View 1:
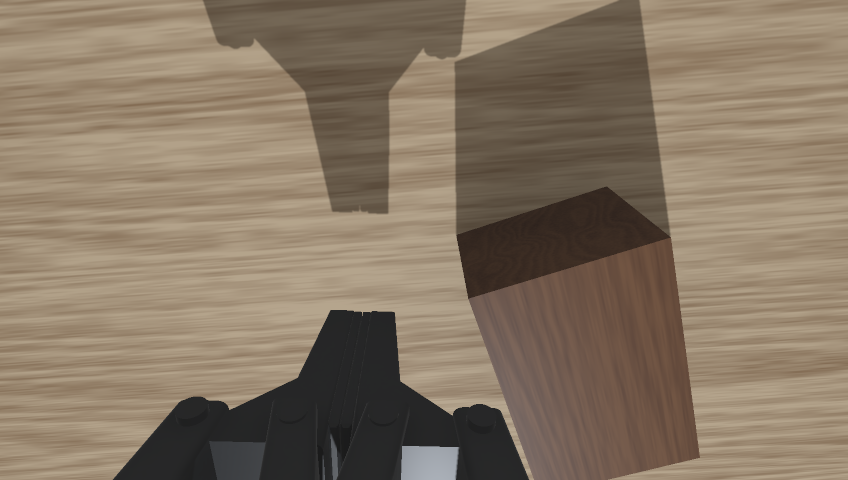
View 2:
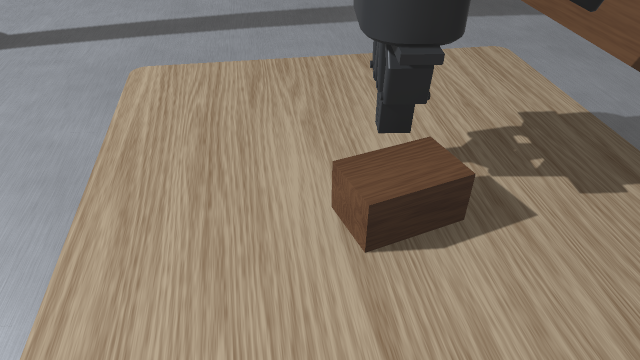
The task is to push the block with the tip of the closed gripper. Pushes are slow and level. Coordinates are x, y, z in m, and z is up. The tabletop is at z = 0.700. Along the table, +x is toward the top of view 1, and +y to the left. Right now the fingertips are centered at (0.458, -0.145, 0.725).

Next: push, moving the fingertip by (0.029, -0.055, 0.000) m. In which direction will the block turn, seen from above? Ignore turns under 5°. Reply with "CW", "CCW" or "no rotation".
CW
